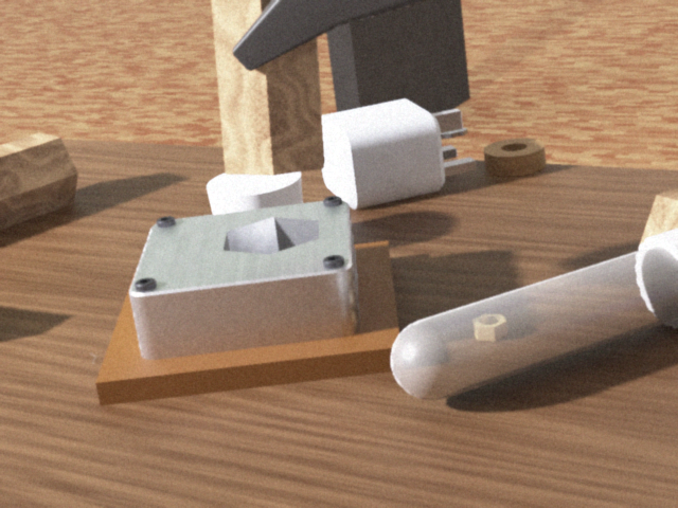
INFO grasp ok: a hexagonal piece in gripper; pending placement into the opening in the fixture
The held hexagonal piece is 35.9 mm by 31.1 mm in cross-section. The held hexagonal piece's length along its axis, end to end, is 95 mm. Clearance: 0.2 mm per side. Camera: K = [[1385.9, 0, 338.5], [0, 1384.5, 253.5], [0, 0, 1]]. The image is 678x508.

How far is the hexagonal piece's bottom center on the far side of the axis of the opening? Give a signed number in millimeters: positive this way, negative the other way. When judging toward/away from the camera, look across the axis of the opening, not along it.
-9.3
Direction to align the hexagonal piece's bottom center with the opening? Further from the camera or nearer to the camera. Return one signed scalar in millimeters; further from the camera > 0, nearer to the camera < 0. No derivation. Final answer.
9.3
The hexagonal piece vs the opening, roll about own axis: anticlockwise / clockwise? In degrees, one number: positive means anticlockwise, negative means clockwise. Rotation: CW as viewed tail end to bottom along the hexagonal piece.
0
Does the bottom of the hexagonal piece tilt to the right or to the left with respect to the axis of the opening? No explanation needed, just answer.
Left
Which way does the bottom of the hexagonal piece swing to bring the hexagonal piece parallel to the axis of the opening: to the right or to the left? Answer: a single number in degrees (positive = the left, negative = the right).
-4
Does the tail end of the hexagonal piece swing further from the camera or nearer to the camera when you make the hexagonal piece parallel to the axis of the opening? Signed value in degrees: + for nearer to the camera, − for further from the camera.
9
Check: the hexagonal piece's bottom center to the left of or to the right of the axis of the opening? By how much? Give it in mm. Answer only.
4.7 mm right
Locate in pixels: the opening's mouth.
(271, 235)
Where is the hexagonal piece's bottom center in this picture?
(276, 167)
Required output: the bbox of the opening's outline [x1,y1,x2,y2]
[223, 217, 319, 253]
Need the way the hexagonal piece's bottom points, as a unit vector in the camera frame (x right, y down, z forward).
[0.06, 0.98, 0.20]
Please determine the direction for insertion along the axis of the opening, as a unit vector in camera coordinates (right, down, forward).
[0.13, 0.93, 0.35]
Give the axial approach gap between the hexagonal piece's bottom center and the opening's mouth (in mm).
25.6
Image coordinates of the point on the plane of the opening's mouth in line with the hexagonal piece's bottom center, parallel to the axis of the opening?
(287, 242)
